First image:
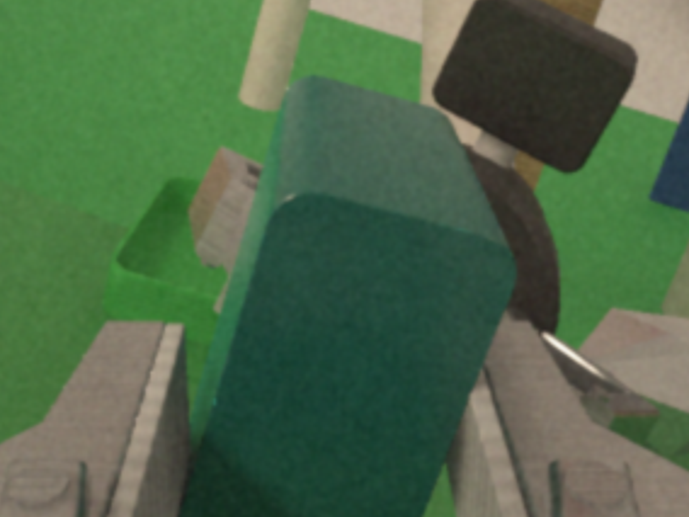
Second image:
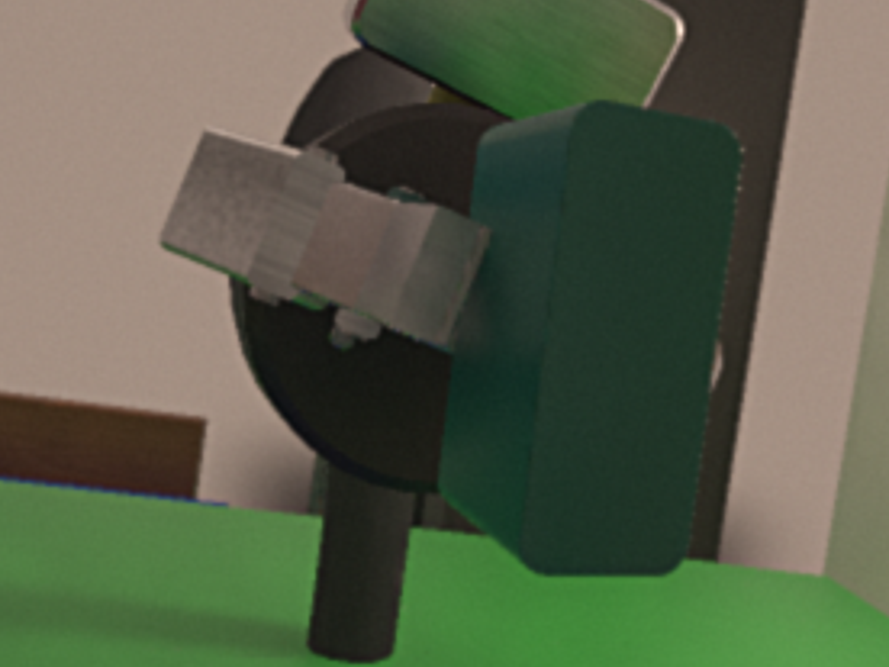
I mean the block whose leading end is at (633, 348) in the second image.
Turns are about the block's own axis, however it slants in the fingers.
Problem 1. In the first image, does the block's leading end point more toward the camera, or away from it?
away
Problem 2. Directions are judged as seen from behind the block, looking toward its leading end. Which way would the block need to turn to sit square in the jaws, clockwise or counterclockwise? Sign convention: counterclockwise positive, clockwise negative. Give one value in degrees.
16
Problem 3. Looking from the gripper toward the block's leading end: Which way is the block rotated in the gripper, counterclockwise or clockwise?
clockwise
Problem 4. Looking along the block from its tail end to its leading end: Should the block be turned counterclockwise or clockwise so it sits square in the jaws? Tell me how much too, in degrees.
counterclockwise, 16 degrees
